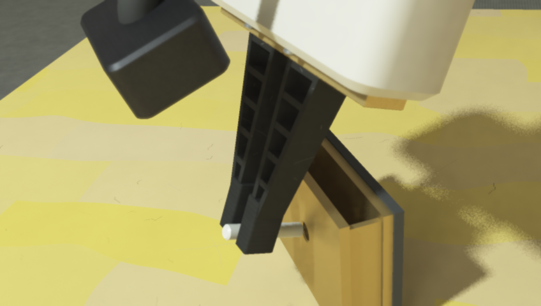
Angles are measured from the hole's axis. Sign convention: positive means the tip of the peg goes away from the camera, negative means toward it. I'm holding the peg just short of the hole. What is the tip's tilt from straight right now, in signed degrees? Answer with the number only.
21
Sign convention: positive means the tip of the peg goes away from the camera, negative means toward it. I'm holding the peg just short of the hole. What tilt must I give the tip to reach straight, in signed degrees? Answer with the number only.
-21
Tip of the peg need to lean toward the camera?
Yes
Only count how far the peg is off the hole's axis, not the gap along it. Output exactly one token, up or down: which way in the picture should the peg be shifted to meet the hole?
down
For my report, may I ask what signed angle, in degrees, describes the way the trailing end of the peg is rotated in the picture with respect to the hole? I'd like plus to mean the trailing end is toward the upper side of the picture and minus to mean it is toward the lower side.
+10°
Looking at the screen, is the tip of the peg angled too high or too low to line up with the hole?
Too low
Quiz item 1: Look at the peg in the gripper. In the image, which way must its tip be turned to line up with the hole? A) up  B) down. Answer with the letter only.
A
